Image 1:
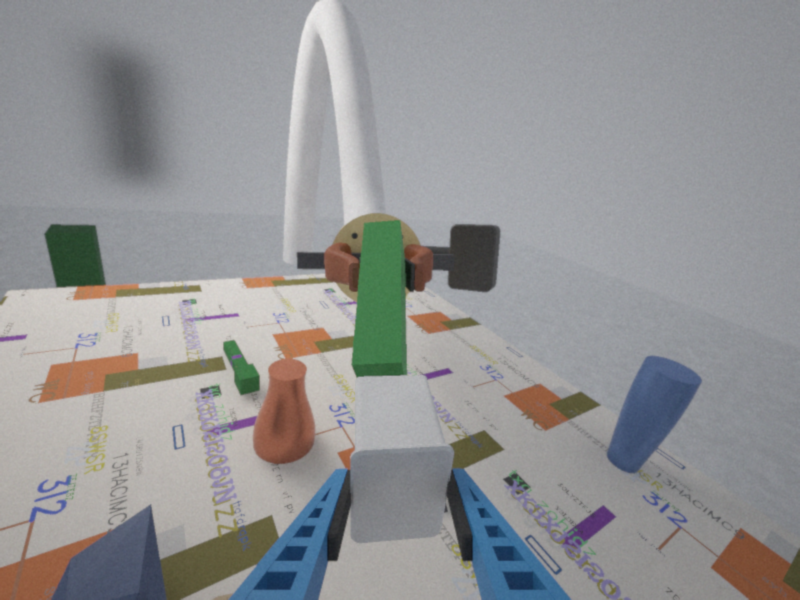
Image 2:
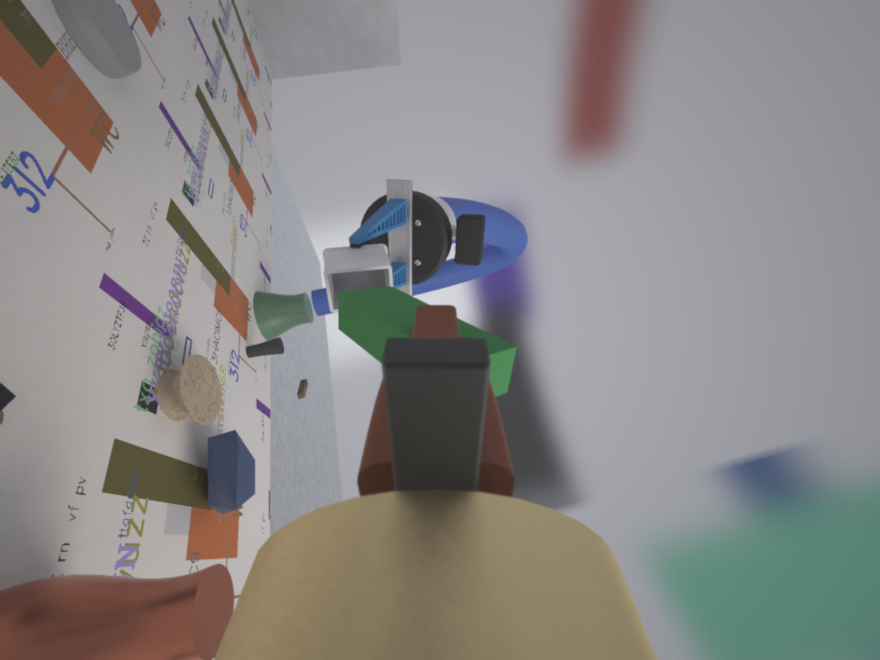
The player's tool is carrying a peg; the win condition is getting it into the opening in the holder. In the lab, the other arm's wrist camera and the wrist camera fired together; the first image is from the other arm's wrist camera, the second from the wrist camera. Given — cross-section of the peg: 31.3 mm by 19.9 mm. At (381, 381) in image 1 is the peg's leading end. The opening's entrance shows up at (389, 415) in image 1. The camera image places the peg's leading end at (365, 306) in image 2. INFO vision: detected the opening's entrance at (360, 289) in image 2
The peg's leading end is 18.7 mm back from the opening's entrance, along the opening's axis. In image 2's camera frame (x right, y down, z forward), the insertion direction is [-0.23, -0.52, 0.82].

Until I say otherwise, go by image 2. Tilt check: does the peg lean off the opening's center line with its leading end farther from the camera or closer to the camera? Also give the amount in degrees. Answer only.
4° farther

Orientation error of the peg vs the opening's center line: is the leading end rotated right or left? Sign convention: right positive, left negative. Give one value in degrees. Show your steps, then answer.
Leading end at (365, 306)
30 mm back along its center line: (396, 326)
If it were straight, that would be at (370, 337)
The difference has a component of 27.9 px right
At about 2.16 px/mm, that's 27.9 / 2.16 = 12.9 mm
Its back end leans asin(12.9 / 30) = 25° that way, so its leading end points left
Answer: -25

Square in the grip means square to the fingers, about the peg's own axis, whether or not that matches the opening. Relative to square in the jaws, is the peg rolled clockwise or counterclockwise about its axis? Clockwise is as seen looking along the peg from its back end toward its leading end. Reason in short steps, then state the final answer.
Across its leading end, its midline runs from (365, 324) to (366, 288)
Square in the fingers, that would run from (368, 323) to (363, 289)
So it's rolled about 11° clockwise
Answer: clockwise

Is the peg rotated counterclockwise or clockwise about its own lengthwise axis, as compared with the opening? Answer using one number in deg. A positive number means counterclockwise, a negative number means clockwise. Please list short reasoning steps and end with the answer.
Across its leading end, its midline runs from (365, 324) to (366, 288)
Matched to the opening, that would run from (368, 323) to (363, 289)
So it's rolled about 10° clockwise
Answer: -10

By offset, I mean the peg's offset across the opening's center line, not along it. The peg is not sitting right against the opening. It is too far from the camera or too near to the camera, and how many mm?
Too far from the camera, by 1.7 mm.

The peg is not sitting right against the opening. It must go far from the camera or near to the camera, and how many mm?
Near to the camera, by 1.7 mm.

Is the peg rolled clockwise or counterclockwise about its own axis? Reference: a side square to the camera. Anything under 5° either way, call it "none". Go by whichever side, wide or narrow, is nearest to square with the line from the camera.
counterclockwise
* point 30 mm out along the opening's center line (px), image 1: (383, 368)
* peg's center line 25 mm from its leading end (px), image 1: (382, 332)
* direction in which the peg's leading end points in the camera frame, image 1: [0.01, 0.78, -0.63]
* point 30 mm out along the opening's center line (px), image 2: (364, 314)
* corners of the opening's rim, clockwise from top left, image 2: (327, 274), (388, 268), (391, 303), (333, 309)
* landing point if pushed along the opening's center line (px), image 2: (363, 291)
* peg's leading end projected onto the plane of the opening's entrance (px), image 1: (385, 413)

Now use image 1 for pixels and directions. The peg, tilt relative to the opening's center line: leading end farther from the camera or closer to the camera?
farther

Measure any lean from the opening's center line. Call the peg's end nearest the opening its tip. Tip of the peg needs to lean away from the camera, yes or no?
No
